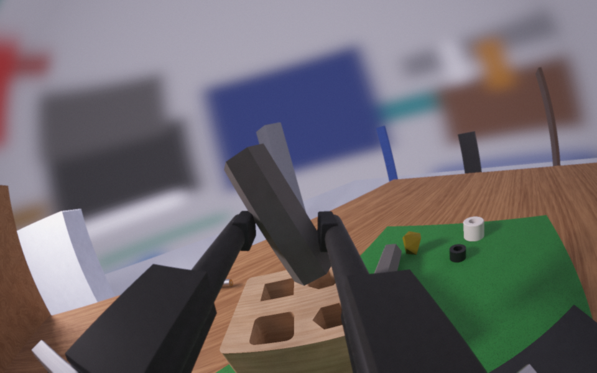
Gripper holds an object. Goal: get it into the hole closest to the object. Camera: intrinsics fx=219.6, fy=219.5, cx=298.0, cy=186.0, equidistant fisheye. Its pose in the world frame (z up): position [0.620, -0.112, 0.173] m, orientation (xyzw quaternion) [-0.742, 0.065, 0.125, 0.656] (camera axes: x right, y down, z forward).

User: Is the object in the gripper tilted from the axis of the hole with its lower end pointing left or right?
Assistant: right

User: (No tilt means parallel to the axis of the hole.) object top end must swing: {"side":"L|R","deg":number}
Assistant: {"side":"R","deg":15.7}

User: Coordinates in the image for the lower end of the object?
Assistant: (314, 271)

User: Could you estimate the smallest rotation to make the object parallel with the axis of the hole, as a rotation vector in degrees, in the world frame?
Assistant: [4, 16, 0]

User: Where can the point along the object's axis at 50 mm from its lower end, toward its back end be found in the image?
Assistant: (272, 204)

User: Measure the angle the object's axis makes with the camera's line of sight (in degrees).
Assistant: 68.7 degrees

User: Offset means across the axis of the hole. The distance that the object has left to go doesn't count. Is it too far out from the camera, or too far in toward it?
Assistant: Too far in toward the camera, 4.0 mm.

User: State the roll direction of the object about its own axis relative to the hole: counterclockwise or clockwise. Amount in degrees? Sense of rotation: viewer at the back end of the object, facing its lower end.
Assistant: clockwise, 1.1 degrees

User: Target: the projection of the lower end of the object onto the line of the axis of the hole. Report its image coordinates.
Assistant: (318, 267)

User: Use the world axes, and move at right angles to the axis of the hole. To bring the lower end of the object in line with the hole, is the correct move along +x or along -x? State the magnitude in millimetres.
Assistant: +x, 2.4 mm

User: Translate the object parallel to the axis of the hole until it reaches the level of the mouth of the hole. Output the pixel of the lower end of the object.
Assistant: (329, 319)

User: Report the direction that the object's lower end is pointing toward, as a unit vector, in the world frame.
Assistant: [0.28, -0.07, -0.96]

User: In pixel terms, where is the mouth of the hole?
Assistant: (332, 315)

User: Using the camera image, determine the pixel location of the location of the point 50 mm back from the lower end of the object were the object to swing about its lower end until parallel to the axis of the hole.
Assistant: (292, 196)

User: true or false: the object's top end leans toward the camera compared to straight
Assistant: false

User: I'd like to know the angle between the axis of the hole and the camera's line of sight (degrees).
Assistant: 48.9 degrees
